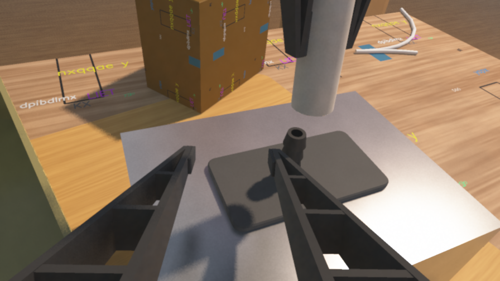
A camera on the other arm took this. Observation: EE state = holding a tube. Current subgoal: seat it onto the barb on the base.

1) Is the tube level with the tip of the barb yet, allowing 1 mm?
no

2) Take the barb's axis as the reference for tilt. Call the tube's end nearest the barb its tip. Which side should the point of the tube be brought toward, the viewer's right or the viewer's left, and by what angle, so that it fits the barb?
The viewer's left, 4.4°
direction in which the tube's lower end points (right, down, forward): [-0.04, 0.83, 0.55]
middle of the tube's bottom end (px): (311, 106)
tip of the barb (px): (296, 133)

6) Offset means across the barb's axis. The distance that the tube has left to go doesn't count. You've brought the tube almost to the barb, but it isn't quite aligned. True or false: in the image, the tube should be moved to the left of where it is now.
True

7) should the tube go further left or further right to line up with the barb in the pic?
further left

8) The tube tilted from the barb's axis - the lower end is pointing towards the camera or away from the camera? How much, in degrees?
7.1° towards

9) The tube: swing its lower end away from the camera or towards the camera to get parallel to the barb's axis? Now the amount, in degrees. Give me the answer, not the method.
7.1° away
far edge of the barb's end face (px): (298, 127)

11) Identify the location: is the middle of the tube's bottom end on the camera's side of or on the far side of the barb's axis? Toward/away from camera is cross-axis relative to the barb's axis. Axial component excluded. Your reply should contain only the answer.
camera's side

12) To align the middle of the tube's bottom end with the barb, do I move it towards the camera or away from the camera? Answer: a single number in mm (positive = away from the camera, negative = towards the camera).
4.4
